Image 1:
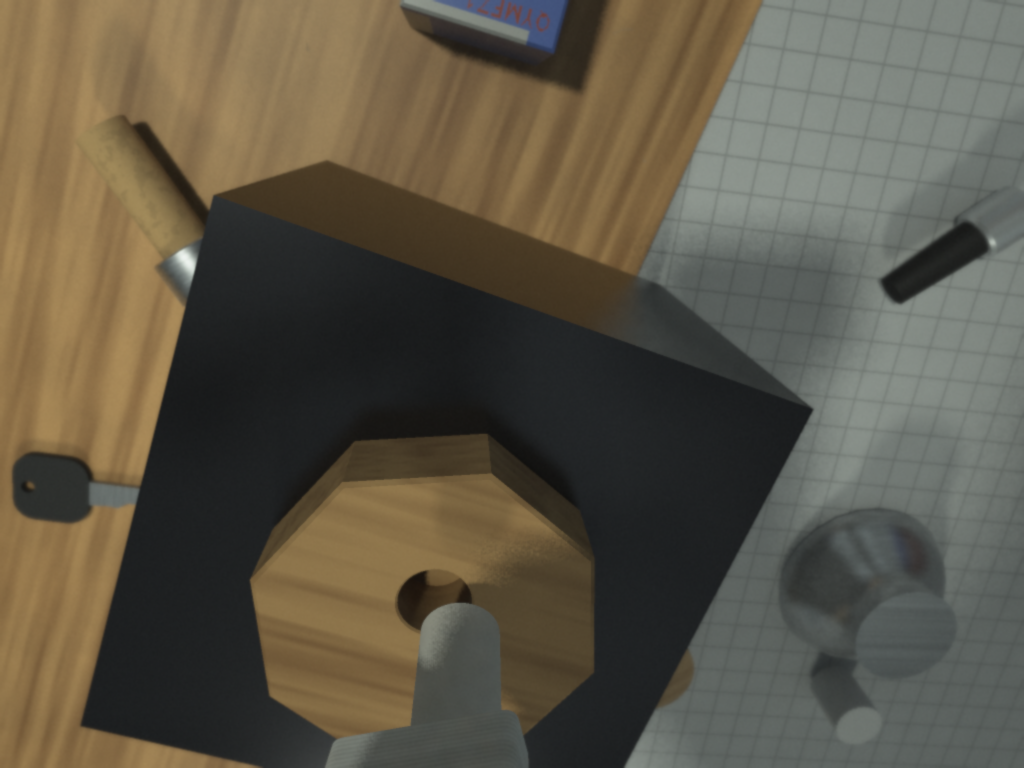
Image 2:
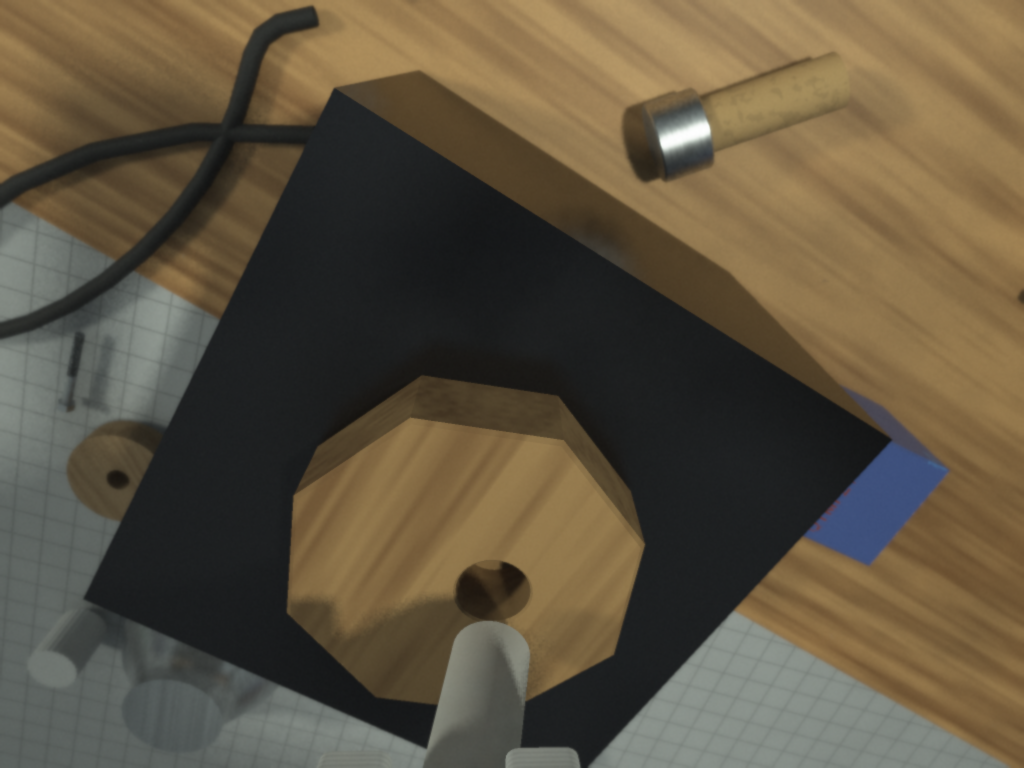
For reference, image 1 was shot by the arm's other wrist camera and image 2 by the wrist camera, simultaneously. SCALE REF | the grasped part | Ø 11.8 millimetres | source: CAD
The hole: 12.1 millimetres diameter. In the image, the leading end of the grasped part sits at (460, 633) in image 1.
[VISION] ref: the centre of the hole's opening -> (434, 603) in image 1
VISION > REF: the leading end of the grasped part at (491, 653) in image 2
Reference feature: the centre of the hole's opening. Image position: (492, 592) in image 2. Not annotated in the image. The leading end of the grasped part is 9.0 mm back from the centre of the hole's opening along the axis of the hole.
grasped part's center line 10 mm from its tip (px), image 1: (457, 685)
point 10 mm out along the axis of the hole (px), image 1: (432, 643)
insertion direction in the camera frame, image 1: [-0.07, -0.33, 0.94]
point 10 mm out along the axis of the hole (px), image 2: (491, 636)
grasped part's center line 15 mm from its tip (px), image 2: (477, 729)
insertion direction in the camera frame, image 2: [0.00, -0.40, 0.92]
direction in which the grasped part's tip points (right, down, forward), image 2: [0.09, -0.35, 0.93]
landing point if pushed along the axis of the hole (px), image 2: (492, 613)
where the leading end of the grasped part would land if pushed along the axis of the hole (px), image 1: (460, 598)
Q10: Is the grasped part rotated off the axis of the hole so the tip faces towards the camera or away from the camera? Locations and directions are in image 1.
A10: towards
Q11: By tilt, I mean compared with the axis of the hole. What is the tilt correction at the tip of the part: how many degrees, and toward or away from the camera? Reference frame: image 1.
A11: 6° away from the camera
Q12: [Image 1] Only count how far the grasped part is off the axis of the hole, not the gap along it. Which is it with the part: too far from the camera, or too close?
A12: Too close to the camera, 0.9 mm.
